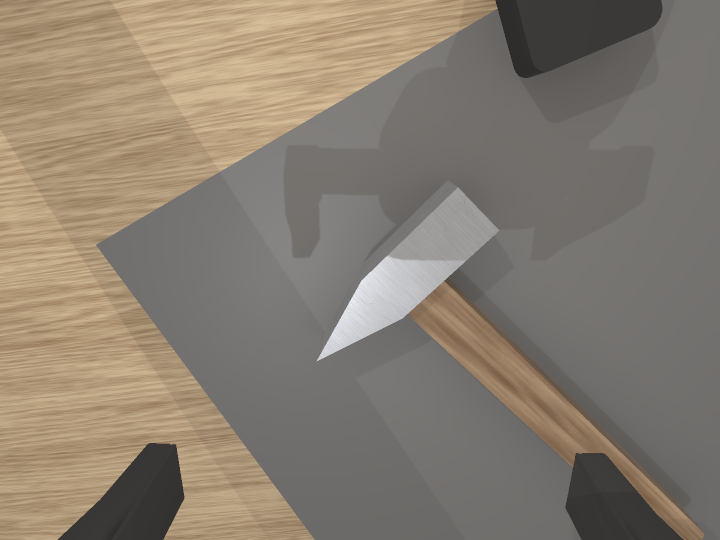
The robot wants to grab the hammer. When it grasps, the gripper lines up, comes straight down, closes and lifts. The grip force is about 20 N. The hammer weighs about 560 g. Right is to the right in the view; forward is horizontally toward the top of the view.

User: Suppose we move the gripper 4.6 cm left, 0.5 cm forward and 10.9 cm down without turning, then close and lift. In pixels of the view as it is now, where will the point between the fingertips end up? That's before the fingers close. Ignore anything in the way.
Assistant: (284, 305)

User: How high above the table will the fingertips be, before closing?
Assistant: 1.2 cm

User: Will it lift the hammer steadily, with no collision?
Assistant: No

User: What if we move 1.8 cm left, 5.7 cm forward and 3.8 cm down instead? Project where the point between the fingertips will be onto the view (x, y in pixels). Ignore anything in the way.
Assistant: (319, 244)

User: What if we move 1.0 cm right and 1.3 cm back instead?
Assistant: (408, 512)

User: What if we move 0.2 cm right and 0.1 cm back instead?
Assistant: (378, 477)

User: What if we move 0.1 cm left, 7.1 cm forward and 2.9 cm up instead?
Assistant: (374, 265)
